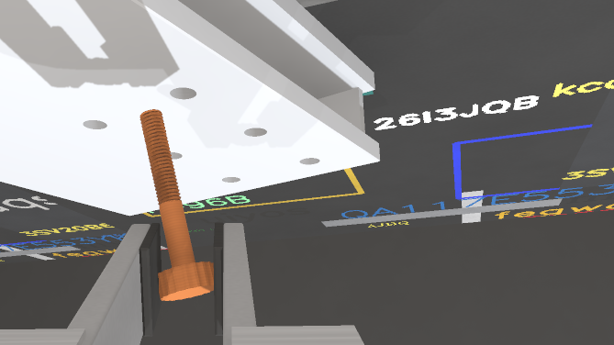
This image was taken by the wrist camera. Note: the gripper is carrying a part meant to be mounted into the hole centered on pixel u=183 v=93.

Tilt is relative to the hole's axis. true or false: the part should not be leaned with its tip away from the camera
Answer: true
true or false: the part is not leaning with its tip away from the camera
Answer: false
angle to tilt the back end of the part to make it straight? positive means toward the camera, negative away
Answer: -2°
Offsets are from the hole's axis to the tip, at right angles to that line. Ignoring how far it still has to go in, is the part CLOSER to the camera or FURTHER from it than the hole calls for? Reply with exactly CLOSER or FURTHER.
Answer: CLOSER
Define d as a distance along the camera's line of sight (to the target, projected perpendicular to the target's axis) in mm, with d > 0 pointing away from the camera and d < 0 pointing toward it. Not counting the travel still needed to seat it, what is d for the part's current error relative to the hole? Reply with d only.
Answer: -9
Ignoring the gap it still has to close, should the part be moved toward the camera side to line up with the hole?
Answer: No
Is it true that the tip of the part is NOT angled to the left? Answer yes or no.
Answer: no
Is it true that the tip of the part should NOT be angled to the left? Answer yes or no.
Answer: yes
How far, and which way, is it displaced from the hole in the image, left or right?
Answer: 7 mm left
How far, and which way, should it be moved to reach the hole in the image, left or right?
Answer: 7 mm right
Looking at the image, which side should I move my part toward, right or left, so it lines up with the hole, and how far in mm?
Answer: Right, 7 mm
